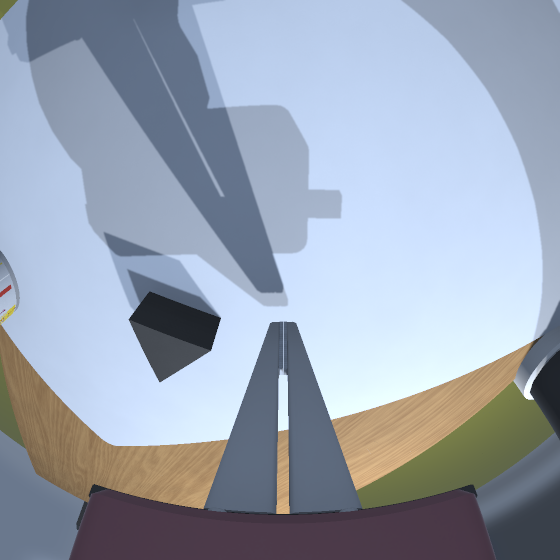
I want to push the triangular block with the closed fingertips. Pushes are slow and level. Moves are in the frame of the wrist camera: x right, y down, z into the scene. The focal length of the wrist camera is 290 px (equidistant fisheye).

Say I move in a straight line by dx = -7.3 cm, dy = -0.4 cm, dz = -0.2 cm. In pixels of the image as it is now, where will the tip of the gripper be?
(163, 315)

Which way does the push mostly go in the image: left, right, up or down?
left

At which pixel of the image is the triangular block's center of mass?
(173, 336)

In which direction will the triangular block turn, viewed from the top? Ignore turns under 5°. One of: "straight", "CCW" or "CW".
CCW
